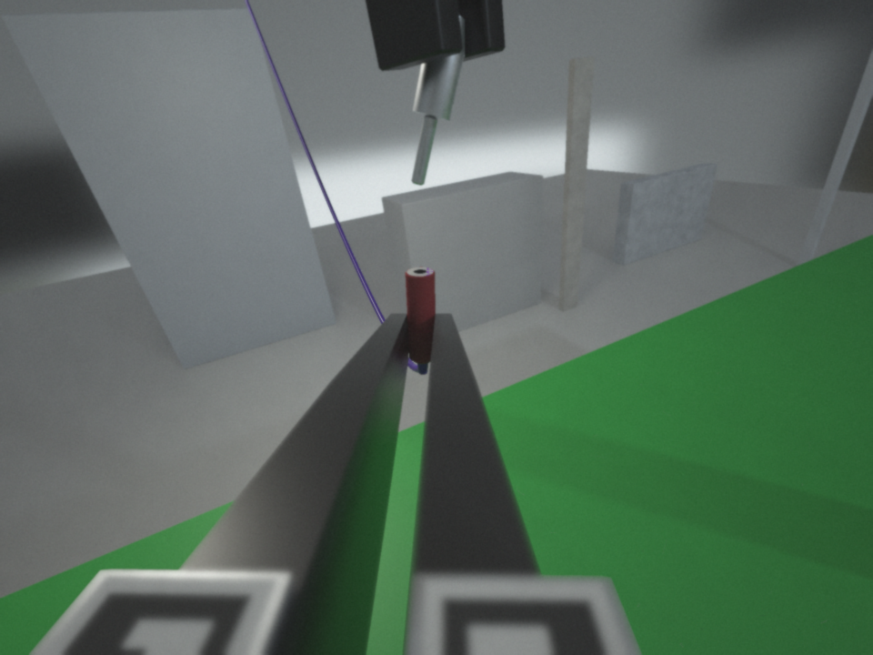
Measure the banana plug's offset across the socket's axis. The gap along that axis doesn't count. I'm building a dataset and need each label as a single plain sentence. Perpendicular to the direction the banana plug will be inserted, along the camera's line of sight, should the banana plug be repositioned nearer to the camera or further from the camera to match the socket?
It should be repositioned further from the camera.
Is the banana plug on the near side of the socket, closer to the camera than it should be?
Yes
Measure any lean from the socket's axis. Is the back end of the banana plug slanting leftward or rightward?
It slants rightward.
